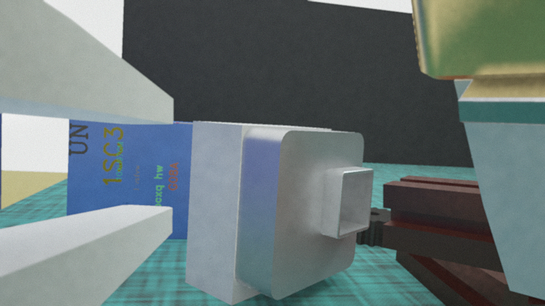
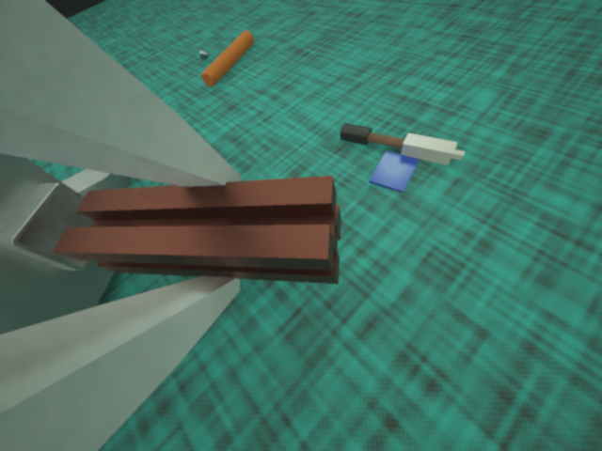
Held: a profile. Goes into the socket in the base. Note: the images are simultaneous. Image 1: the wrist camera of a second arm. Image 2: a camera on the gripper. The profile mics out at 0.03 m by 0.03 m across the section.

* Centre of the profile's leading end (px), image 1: (396, 209)
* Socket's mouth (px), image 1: (356, 202)
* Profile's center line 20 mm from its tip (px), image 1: (438, 215)
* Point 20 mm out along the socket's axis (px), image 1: (392, 209)
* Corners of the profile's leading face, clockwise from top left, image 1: (382, 184), (408, 175), (408, 232), (382, 247)
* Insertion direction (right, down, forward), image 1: [-0.76, -0.10, 0.65]
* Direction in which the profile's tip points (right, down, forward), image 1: [-0.76, -0.04, 0.65]
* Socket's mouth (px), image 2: (71, 228)
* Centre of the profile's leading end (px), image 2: (103, 233)
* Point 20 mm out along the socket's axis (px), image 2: (102, 229)
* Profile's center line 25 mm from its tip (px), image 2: (144, 233)
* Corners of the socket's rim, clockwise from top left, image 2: (60, 186), (111, 219), (82, 267), (16, 241)
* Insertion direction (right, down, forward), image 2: [-0.98, -0.02, 0.21]
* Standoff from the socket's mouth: 23 mm
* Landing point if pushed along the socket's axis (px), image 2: (66, 232)
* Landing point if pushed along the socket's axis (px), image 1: (354, 201)

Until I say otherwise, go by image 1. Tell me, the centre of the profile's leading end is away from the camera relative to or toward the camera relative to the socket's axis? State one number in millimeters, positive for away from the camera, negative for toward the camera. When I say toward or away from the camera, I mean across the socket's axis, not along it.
-3

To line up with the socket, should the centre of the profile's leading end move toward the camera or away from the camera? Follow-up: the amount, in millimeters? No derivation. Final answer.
Away, 3 mm

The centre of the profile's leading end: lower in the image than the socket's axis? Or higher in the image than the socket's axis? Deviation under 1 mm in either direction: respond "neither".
neither

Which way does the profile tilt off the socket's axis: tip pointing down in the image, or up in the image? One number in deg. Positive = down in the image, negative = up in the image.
3

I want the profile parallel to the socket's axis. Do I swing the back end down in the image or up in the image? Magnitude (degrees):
Down, 3 degrees

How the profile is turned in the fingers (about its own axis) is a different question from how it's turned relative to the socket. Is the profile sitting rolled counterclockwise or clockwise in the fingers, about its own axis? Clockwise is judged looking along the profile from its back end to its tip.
Clockwise

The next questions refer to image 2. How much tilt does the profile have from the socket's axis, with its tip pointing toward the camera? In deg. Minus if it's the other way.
-3
